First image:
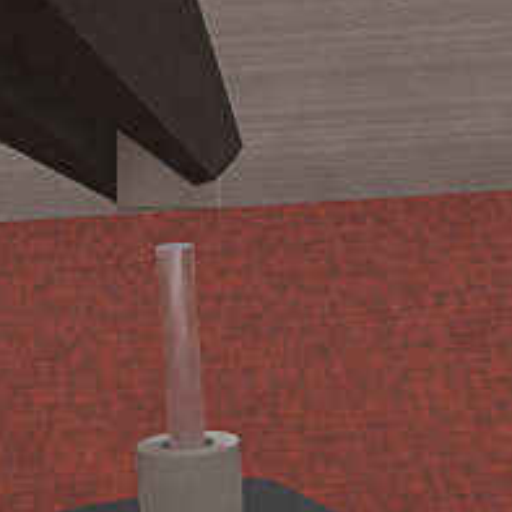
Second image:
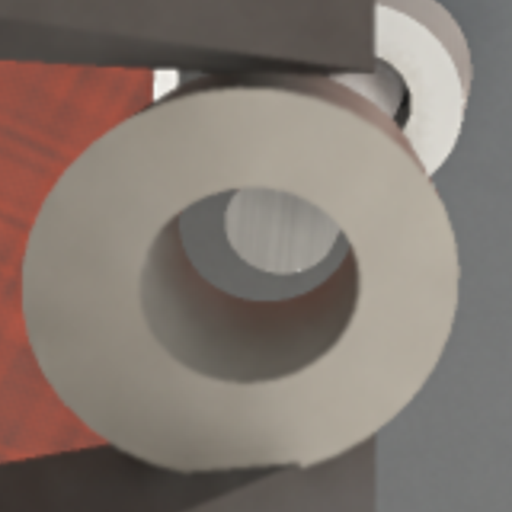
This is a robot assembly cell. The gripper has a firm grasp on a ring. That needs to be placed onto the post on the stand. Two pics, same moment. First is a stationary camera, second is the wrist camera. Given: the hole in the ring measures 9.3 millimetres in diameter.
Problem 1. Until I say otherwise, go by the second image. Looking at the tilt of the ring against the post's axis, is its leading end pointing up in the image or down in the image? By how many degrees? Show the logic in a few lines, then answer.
Leading end at (268, 223)
10 mm back along its center line: (260, 258)
If it were straight, that would be at (229, 283)
The difference has a component of 21.9 px up in the image
At about 18.63 px/mm, that's 21.9 / 18.63 = 1.2 mm
Its tail end leans asin(1.2 / 10) = 7° that way, so its leading end points down in the image
=> 7° down

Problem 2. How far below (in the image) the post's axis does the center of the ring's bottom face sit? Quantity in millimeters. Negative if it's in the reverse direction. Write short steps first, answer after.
Leading end at (268, 223), post at (281, 224)
Gap along the axis ≈ 6.3 mm
Pushed straight on, it lands at (288, 192)
Its miss has a component of 31.0 px up in the image
Scale that way ≈ 15.18 px/mm
Offset = 31.0 / 15.18 = 2.0 mm
=> -2.0

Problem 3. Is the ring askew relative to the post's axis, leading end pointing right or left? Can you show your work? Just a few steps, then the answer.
Leading end at (268, 223)
10 mm back along its center line: (260, 258)
If it were straight, that would be at (229, 283)
The difference has a component of 33.0 px right
At about 21.21 px/mm, that's 33.0 / 21.21 = 1.6 mm
Its tail end leans asin(1.6 / 10) = 9° that way, so its leading end points left
=> Left
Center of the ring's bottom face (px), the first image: (169, 209)
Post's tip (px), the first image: (174, 246)
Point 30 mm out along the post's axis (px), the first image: (164, 77)
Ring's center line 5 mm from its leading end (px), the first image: (169, 181)
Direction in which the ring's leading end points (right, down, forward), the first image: [0.00, 1.00, -0.04]
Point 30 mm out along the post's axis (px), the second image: (140, 451)
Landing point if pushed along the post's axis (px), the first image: (171, 244)
